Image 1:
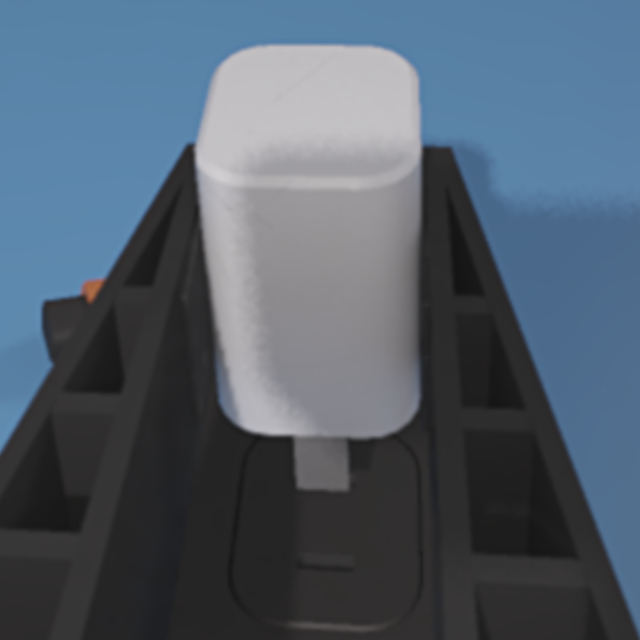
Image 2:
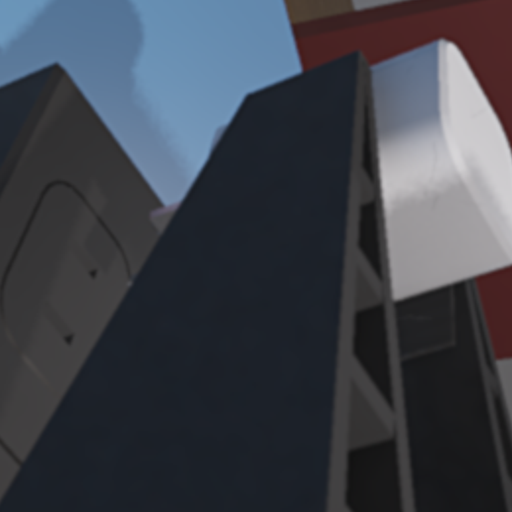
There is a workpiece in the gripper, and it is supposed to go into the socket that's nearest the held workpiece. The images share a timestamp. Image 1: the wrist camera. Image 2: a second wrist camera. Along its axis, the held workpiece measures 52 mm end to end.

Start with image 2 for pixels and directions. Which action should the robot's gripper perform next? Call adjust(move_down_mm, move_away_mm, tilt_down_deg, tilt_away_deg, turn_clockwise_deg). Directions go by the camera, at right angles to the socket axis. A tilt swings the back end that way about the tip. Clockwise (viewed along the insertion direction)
adjust(0.0, -0.3, 0, 0, 0)
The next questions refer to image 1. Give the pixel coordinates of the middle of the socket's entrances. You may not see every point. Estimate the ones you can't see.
[327, 518]
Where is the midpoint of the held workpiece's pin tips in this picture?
[325, 444]
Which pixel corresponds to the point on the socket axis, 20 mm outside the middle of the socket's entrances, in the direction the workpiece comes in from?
[322, 410]
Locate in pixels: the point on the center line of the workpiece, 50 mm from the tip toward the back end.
[311, 122]
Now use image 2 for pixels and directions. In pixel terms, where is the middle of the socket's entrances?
[71, 289]
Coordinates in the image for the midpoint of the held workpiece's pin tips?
[149, 262]
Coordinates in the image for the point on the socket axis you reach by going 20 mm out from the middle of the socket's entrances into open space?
[185, 249]
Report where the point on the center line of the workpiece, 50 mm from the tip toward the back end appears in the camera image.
[469, 149]
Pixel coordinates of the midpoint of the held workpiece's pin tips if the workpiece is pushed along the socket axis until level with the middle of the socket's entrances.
[72, 289]
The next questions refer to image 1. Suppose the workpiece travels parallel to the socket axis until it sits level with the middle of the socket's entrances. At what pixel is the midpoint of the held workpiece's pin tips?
[328, 517]
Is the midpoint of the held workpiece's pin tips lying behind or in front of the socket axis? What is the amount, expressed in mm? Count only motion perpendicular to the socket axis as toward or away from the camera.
0 mm
